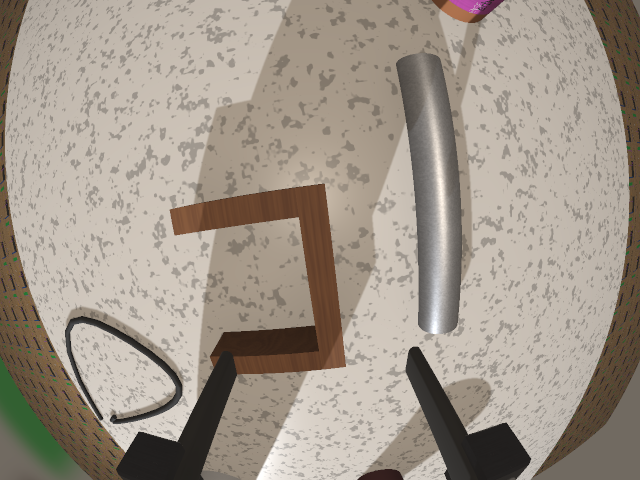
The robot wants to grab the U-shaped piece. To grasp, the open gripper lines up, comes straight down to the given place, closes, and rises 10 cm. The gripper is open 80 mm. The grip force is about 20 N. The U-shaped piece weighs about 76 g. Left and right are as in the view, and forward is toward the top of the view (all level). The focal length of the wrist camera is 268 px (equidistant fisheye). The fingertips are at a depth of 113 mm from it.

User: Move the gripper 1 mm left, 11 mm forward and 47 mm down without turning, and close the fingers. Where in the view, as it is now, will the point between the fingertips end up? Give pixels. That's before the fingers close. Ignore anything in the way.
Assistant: (317, 301)

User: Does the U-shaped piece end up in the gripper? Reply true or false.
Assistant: false

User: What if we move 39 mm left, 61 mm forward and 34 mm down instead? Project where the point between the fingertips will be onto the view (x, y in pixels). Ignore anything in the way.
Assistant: (244, 221)

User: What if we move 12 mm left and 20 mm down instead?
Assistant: (297, 341)
